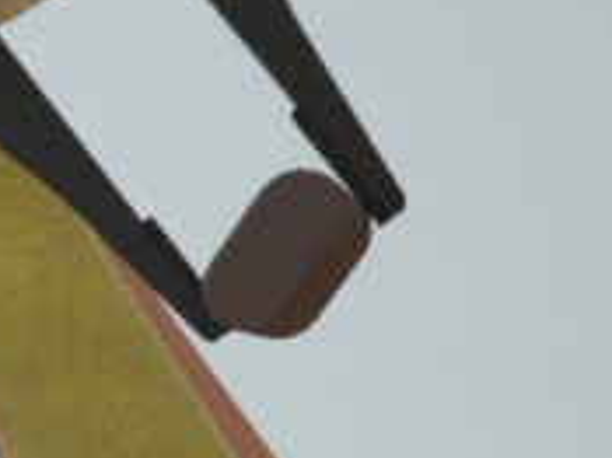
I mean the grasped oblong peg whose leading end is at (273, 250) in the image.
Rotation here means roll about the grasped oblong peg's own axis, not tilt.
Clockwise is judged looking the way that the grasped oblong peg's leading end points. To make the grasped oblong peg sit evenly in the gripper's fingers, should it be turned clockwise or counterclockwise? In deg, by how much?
20° counterclockwise
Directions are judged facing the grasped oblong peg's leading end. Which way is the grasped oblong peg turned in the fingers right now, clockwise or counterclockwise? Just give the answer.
counterclockwise
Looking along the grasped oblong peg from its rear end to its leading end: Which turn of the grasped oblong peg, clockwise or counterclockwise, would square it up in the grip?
counterclockwise
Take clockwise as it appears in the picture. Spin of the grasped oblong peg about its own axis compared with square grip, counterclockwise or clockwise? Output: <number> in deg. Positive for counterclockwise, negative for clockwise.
20
